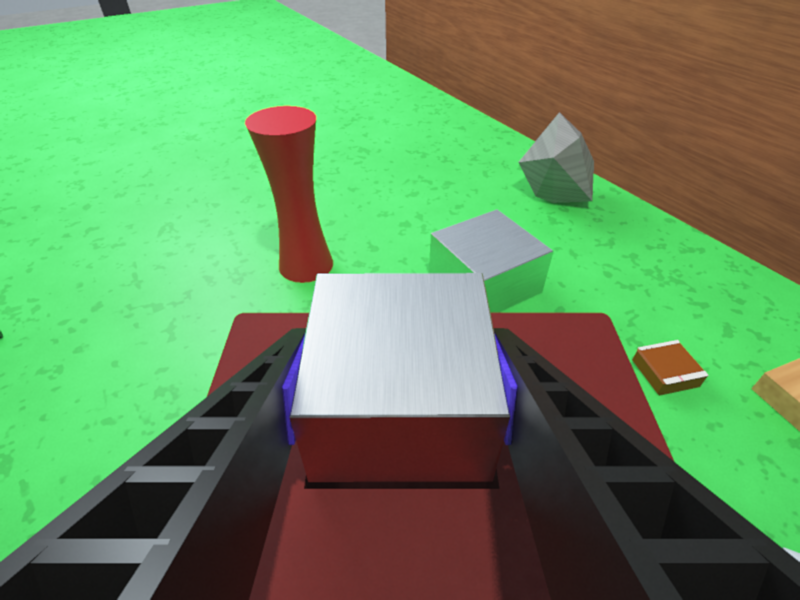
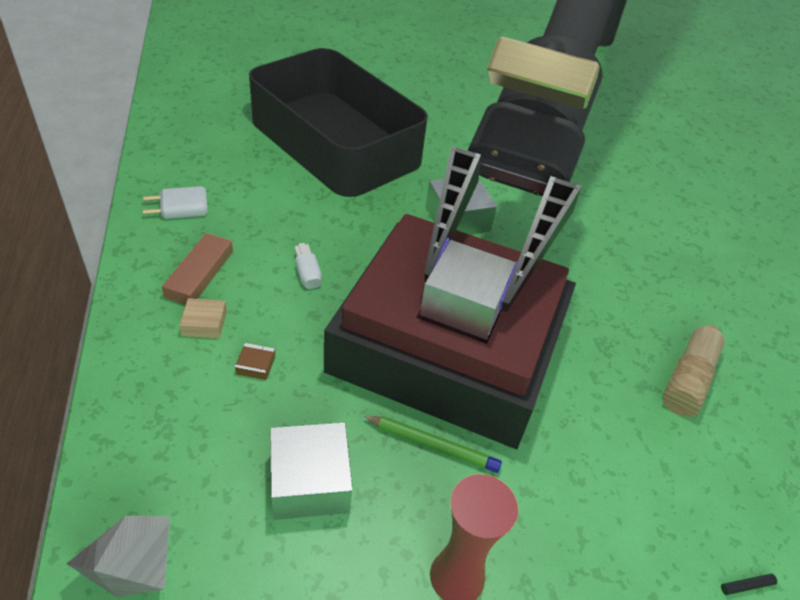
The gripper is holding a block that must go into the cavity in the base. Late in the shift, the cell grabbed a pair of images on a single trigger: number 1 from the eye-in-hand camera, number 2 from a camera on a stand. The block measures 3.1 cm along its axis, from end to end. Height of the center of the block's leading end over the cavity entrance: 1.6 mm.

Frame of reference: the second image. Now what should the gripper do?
It's lined up and straight, so guide it straight in.
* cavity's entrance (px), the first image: [401, 405]
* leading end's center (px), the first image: [400, 404]
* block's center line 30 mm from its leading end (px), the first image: [399, 336]
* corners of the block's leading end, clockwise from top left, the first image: [328, 343], [472, 343], [492, 482], [308, 482]
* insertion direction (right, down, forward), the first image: [0.00, 0.73, 0.69]
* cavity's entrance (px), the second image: [463, 306]
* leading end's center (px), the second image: [464, 304]
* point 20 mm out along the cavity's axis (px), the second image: [467, 285]
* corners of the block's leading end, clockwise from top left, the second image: [444, 271], [506, 293], [486, 340], [419, 315]
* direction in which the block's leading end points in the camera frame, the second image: [-0.09, 0.68, 0.72]
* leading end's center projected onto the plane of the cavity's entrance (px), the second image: [464, 305]
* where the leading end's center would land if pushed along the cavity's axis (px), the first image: [400, 407]
